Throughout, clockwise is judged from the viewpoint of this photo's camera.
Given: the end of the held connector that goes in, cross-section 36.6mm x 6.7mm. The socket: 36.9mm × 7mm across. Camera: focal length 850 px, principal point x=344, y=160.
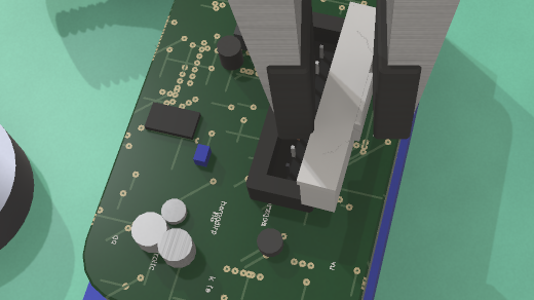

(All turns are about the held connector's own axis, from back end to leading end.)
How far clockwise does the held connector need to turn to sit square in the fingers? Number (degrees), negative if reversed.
-15
